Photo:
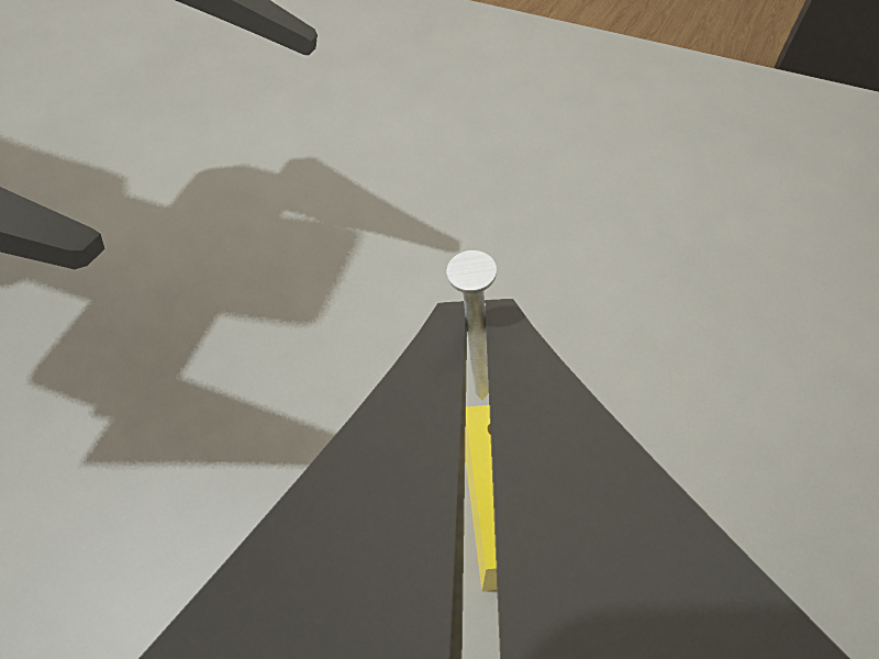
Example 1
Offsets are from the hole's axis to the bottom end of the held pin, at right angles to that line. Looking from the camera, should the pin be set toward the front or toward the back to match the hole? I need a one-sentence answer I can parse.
It should be set toward the front.

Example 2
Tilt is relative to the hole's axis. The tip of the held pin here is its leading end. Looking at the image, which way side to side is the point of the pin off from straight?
Right

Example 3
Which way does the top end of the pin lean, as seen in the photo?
Left

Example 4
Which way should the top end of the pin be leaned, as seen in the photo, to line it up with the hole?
Right

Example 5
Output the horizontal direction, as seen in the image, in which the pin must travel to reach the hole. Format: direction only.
right

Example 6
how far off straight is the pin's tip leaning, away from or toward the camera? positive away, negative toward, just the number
+6°

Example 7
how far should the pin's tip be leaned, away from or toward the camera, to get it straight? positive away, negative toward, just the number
-6°
